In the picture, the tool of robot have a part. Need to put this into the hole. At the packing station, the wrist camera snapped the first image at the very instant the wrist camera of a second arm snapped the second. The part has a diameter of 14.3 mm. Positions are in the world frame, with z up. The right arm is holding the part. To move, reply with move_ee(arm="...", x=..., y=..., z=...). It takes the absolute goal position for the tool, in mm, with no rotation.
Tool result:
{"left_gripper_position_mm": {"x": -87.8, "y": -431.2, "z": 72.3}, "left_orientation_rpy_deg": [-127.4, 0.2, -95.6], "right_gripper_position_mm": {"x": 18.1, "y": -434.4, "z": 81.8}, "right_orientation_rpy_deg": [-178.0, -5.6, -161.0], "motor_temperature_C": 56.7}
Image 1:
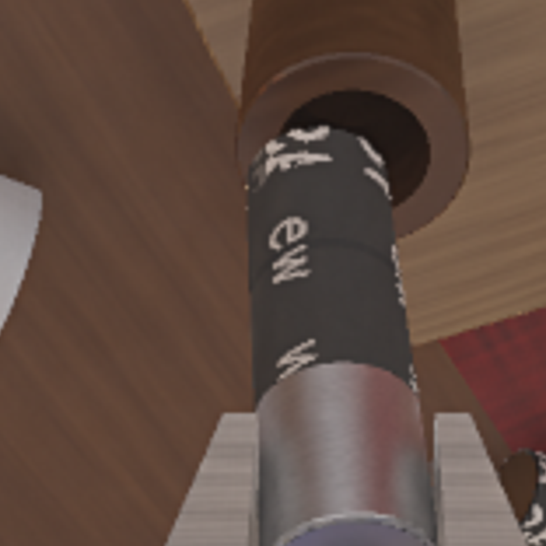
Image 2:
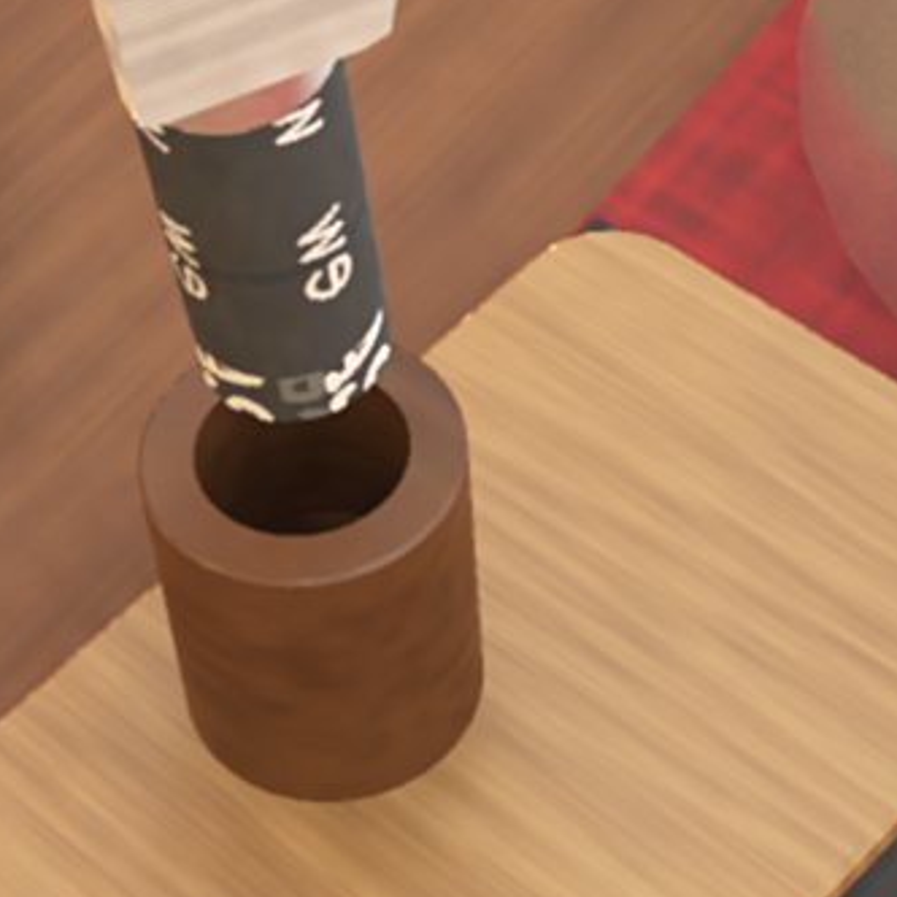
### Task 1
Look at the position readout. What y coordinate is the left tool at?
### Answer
-431.2 mm

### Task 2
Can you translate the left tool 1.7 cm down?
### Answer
move_ee(arm="left", x=-87.8, y=-431.2, z=55.3)
